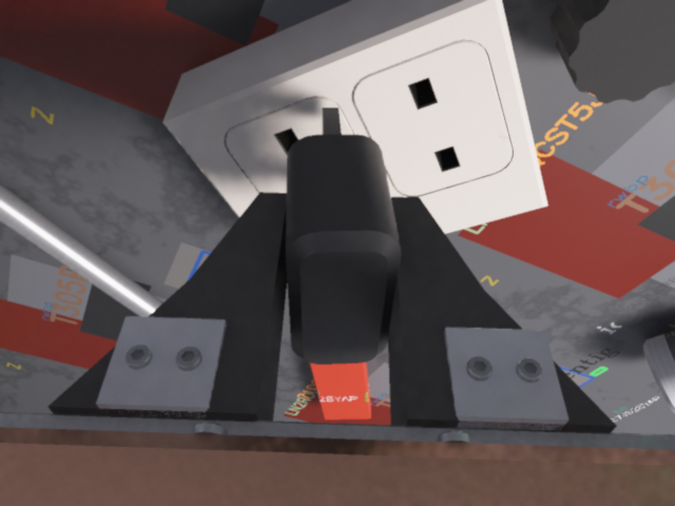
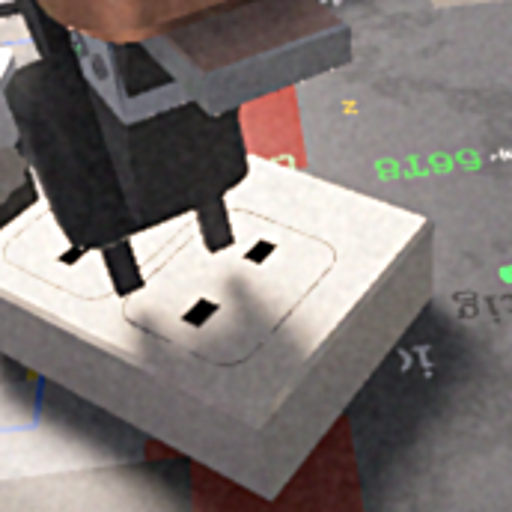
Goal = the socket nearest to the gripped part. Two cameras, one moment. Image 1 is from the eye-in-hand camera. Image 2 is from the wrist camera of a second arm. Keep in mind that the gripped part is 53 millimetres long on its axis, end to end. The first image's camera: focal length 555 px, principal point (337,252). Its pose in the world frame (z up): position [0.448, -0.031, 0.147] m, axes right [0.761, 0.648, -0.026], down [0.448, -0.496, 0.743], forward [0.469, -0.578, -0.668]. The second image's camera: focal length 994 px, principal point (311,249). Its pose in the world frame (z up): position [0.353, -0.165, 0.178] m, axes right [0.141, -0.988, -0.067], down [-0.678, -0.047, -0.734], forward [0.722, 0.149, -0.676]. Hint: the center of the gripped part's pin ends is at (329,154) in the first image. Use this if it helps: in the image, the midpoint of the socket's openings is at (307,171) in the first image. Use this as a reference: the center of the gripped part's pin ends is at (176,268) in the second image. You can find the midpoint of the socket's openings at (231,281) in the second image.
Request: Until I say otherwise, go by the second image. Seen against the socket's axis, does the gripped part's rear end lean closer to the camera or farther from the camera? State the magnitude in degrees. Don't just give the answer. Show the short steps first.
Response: If it were straight, the gripped part would be seen about 48° from end-on
It's seen about 52° from end-on
Its rear end leans 52 - 48 = 4° farther from the camera, so its tip points closer to the camera
Answer: farther, 4 degrees

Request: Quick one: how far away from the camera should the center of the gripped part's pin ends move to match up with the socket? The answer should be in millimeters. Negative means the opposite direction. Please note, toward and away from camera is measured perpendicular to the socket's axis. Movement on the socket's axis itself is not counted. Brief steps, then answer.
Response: The second image: tip at (176,268), socket at (231,281)
The first image: tip at (329,154), socket at (307,171)
Let g be the gap along the axis, d the offset away from the second image's camera, and s the offset to the right in the second image
s ≈ -11.2 mm
In the second image it looks 4.8 mm out along the axis: 0.72 g + 0.69 d + 0.02 s = 4.8
In the first image it looks 5.3 mm across the axis (right is positive): 0.97 d - 0.23 s = 5.3
Solving: g = 4.3 mm, d = 2.8 mm
Answer: -2.8

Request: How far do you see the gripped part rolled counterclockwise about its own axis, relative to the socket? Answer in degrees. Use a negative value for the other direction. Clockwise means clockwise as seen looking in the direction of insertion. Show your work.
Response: Across its tip, its midline runs from (116,296) to (232,241)
Matched to the socket, that would run from (133,308) to (215,230)
So it's rolled about 25° clockwise
Answer: -25

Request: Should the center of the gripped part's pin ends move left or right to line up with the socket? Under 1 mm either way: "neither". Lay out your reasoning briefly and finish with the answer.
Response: Tip at (176,268), socket at (231,281)
Gap along the axis ≈ 4.4 mm
Pushed straight in, it lands at (179,282)
Its miss has a component of 51.3 px left
Scale that way ≈ 4.56 px/mm
Offset = 51.3 / 4.56 = 11.2 mm
Answer: right

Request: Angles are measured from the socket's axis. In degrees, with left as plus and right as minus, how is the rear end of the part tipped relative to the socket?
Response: +4°
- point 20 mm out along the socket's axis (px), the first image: (302,221)
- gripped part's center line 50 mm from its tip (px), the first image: (341,302)
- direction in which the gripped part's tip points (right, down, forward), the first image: [-0.06, -0.72, 0.70]
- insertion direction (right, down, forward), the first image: [0.03, -0.74, 0.67]
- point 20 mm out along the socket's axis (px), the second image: (219,212)
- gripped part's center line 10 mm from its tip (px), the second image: (165,232)
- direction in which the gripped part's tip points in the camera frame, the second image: [0.14, 0.76, 0.63]
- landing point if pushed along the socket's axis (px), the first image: (330,144)

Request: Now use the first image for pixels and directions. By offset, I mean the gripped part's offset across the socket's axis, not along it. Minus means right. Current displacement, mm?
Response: -5.6 mm

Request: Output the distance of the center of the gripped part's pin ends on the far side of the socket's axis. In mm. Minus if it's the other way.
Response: -10.1

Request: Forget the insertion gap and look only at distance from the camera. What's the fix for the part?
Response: Move it away from the camera.
